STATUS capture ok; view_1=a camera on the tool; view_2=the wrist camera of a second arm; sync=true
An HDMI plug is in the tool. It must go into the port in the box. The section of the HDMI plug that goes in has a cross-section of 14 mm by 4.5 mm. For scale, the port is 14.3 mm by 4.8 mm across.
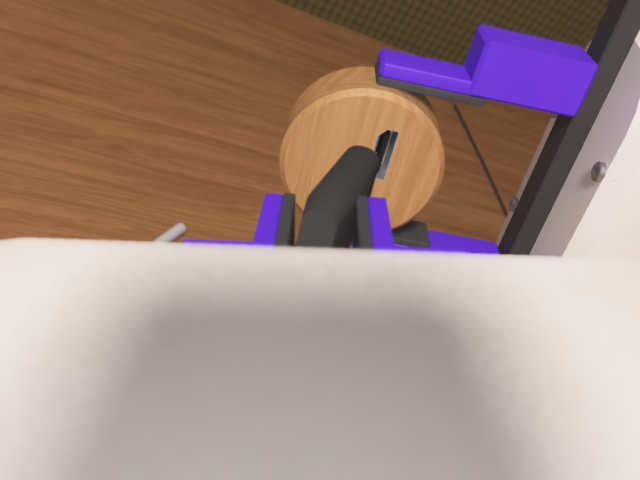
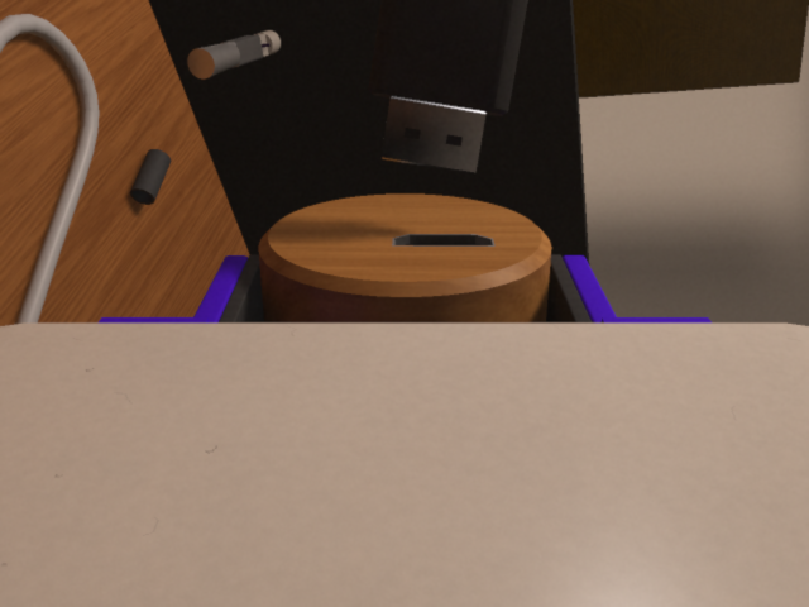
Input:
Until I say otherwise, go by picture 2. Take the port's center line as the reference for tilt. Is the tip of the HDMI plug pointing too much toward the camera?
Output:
Yes
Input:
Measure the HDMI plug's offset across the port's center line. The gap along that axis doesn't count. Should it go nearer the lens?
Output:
Yes
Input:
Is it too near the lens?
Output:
No
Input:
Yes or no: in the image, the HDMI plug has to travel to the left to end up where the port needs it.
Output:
No
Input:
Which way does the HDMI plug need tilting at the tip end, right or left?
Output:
Right
